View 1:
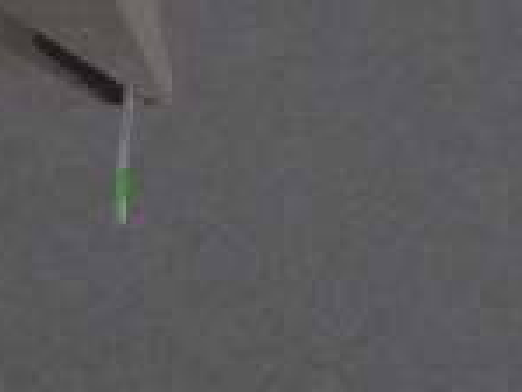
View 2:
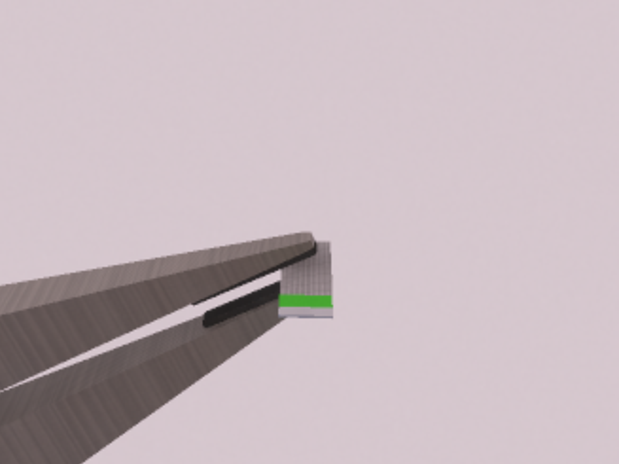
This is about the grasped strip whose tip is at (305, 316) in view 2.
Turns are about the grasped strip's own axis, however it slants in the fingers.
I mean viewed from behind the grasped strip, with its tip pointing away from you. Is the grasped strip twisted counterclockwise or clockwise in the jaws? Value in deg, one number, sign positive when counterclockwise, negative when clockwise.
27

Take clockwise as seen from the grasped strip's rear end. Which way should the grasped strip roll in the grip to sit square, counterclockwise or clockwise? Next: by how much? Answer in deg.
27° clockwise

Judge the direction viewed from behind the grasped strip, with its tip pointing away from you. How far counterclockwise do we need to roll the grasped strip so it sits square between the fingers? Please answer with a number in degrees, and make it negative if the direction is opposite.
-27
